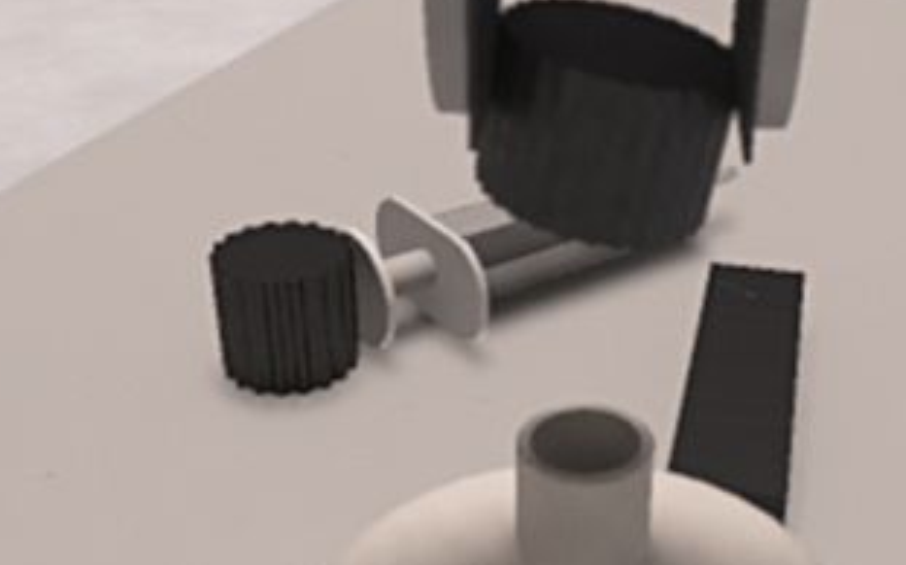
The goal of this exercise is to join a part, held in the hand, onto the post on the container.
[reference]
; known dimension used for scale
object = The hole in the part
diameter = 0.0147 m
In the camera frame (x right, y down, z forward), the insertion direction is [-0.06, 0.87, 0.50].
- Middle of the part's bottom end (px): [591, 191]
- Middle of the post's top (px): [585, 440]
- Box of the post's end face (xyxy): [516, 401, 654, 481]
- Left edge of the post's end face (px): [516, 438]
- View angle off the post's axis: 54.6°
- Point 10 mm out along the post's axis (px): [588, 354]
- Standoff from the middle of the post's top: 28 mm
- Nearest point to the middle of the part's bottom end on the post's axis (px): [593, 177]
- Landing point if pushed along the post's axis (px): [583, 457]
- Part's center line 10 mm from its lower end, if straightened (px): [594, 81]
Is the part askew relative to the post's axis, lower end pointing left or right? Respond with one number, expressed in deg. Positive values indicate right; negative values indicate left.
-9.8
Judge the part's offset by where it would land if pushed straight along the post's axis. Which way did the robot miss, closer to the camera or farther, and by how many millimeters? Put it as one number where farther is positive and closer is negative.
-3 mm
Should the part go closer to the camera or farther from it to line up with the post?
Farther
